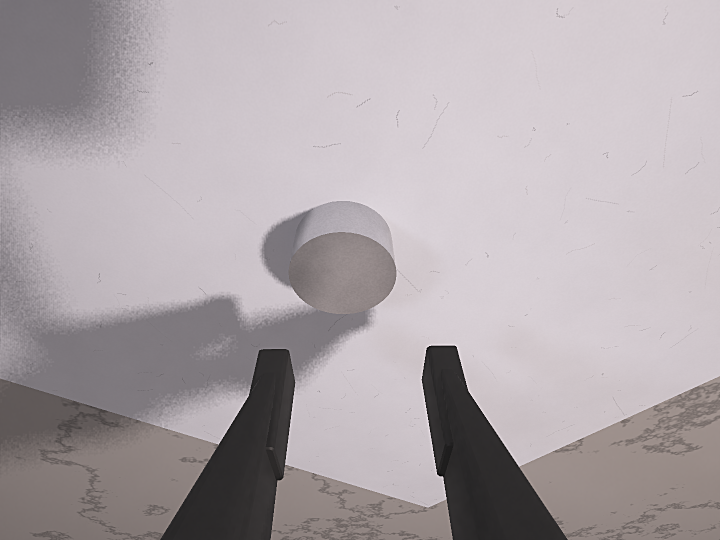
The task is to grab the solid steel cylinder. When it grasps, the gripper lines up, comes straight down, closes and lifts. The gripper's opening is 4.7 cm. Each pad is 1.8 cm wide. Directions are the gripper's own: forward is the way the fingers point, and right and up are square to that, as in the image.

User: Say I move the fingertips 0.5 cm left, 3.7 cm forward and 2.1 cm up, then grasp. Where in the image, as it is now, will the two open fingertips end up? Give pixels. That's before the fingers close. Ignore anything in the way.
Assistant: (284, 257) and (402, 255)

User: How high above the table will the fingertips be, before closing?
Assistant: 0.5 cm

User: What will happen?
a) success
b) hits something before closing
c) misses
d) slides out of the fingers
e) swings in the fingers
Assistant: a

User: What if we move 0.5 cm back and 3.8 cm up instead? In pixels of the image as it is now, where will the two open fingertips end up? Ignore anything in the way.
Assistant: (274, 300) and (438, 297)

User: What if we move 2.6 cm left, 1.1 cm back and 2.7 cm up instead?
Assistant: (186, 343) and (348, 340)

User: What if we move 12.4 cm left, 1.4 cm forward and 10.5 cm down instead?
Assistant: (93, 466) and (178, 464)
